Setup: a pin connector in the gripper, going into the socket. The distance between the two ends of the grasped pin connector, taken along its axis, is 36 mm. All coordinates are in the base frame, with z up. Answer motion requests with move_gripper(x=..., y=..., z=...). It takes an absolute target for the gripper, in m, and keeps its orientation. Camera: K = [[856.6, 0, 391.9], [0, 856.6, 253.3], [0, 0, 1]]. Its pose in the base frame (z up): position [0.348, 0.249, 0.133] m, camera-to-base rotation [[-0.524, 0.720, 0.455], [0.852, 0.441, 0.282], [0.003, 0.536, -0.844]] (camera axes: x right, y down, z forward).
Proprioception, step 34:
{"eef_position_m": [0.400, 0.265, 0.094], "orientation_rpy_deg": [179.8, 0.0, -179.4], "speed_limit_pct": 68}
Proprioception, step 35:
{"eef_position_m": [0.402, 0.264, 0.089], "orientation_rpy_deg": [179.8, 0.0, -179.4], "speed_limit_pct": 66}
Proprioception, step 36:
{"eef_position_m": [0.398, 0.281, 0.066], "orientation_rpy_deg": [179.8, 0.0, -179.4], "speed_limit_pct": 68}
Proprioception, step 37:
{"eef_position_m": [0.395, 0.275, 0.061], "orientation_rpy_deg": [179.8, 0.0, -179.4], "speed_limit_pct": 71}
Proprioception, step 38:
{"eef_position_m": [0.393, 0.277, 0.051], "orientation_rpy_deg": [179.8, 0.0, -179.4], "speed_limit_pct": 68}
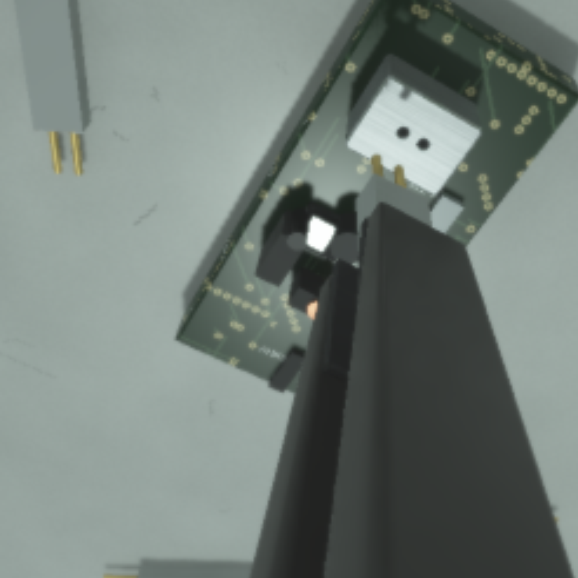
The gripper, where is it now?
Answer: [0.393, 0.277, 0.051]
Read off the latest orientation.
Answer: [179.8, 0.0, -179.4]
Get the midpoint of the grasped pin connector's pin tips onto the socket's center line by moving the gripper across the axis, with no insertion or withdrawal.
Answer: move_gripper(x=0.392, y=0.281, z=0.051)
